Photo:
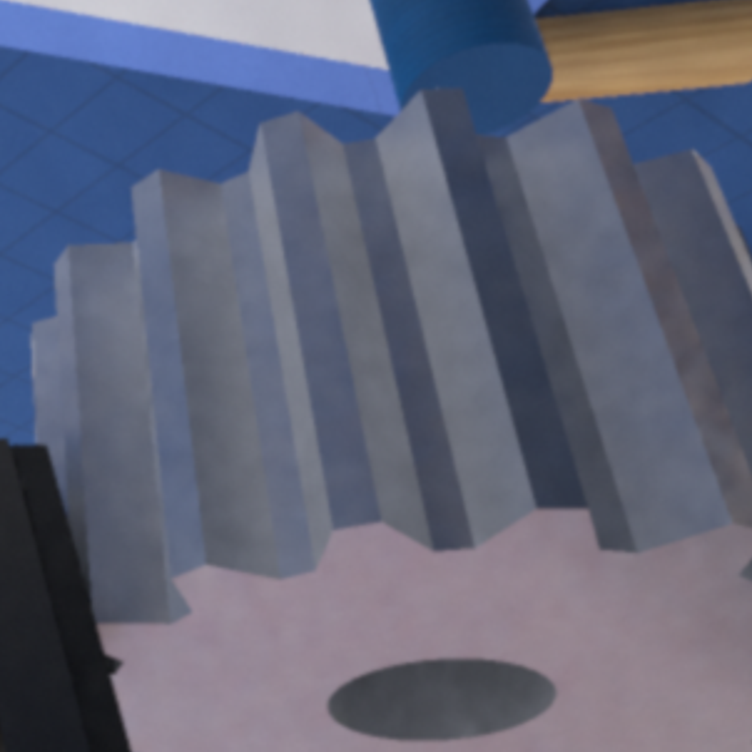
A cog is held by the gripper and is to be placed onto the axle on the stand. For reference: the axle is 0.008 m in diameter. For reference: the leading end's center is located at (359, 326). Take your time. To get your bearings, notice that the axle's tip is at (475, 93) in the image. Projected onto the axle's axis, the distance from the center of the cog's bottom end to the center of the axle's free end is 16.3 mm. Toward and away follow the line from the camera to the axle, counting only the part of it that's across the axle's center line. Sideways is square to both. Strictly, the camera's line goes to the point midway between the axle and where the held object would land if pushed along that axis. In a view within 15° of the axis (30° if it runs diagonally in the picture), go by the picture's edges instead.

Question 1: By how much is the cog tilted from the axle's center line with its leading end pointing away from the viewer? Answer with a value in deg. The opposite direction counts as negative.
4
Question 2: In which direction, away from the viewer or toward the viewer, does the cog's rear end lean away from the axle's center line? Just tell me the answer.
toward
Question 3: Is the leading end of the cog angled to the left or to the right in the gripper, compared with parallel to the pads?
right
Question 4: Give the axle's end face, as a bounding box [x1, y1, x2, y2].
[400, 43, 553, 139]
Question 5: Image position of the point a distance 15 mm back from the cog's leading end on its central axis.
(413, 583)
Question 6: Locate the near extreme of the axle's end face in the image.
(466, 49)
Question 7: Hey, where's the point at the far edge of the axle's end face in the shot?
(484, 134)
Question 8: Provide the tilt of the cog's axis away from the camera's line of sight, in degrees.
54
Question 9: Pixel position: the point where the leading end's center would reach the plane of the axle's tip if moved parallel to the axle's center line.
(305, 95)
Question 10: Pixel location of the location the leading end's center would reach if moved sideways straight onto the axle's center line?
(550, 326)
